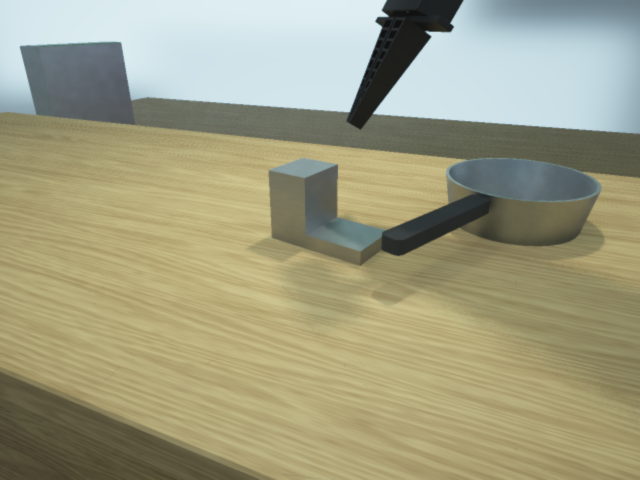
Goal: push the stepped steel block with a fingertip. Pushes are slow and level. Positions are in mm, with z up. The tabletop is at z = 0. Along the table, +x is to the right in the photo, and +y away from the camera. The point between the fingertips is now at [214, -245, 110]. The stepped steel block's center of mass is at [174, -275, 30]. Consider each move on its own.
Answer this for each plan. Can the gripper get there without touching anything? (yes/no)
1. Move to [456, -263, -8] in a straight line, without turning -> no
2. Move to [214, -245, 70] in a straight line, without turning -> yes
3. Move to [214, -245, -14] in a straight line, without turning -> no
